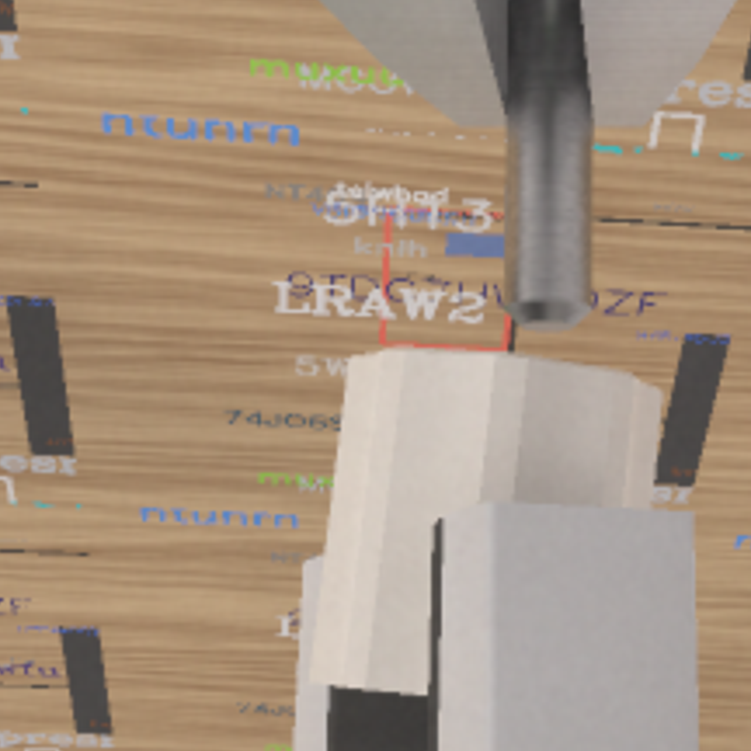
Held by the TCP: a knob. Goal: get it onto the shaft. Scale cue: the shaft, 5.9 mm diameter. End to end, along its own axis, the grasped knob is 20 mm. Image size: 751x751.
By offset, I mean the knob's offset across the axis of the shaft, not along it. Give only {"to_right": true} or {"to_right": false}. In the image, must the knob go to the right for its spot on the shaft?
{"to_right": true}
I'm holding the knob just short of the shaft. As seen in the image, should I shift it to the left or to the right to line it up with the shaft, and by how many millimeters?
To the right, 3 mm
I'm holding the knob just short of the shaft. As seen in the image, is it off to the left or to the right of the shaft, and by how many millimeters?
To the left, 3 mm
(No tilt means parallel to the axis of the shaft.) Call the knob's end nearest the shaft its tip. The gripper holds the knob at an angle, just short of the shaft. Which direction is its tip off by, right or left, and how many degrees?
Right, 5 degrees
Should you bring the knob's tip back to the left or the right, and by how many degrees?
The left, 5°
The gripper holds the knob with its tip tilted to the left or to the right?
The tip is tilted to the right.
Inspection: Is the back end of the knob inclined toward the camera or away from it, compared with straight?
The back end is inclined 3° away from the camera.
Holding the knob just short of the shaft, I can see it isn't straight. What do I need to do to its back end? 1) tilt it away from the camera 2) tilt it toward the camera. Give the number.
2
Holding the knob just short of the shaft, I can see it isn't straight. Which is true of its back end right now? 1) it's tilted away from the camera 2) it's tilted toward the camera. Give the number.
1
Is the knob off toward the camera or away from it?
toward
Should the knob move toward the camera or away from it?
away
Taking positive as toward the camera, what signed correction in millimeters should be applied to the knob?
-2 mm
